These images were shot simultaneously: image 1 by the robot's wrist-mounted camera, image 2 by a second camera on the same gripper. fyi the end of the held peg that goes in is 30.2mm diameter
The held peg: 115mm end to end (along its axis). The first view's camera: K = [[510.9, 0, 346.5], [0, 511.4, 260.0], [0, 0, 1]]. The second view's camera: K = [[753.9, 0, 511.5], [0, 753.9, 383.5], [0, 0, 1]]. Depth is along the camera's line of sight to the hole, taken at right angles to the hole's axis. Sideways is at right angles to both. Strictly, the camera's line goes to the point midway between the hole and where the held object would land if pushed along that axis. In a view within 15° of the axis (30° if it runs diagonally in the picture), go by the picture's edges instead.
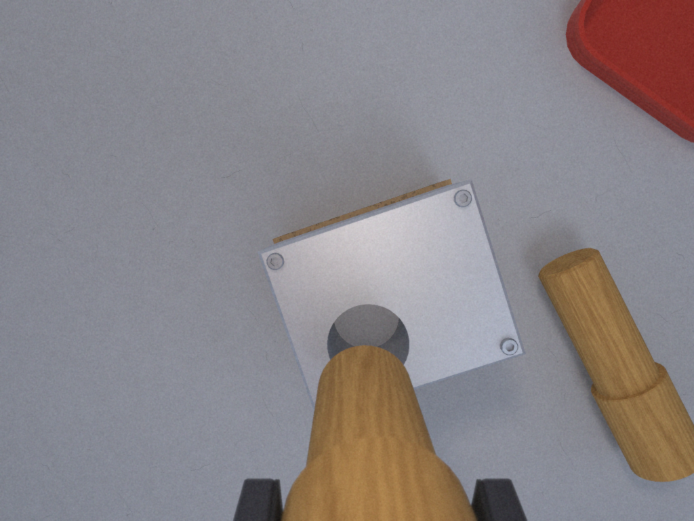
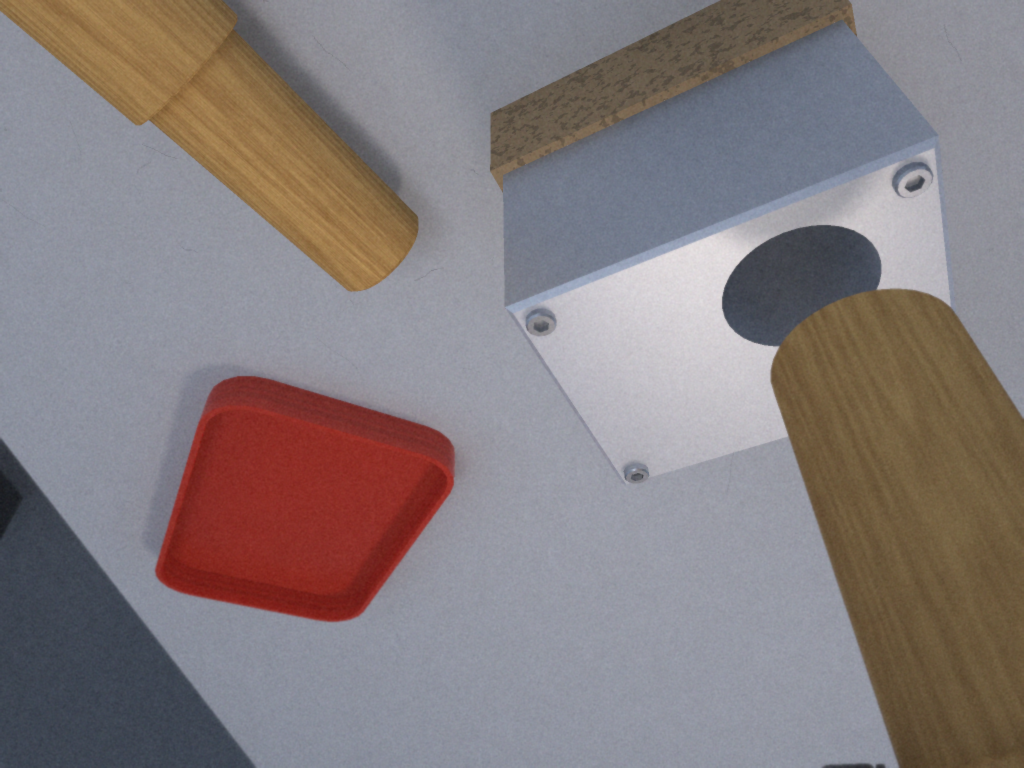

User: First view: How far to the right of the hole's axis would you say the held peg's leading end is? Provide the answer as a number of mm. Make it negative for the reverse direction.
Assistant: -2
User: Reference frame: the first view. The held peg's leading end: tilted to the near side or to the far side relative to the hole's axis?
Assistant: near side
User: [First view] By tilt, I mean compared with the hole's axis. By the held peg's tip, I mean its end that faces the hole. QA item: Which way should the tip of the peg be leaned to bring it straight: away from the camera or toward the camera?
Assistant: The tip should be leaned 2° away from the camera.
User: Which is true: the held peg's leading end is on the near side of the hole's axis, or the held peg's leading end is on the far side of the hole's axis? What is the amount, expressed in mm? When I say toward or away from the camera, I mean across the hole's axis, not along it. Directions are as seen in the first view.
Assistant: far side, 7 mm
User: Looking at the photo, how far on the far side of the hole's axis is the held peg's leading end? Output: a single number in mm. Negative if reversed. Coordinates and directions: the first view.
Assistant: 7
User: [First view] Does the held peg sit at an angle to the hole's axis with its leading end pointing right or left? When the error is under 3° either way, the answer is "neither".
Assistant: neither
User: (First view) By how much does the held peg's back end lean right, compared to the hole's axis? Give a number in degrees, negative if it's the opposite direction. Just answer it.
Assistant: 1
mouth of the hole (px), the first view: (368, 344)
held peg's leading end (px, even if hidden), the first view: (364, 389)
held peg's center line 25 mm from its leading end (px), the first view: (367, 423)
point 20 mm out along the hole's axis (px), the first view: (369, 360)
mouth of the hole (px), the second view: (800, 290)
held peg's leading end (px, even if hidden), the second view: (861, 355)
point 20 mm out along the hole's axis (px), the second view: (831, 360)
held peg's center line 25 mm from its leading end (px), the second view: (916, 472)
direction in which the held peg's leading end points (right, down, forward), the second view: [0.01, -0.70, 0.71]
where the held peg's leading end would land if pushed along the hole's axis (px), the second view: (814, 259)
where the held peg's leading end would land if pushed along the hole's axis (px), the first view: (363, 364)
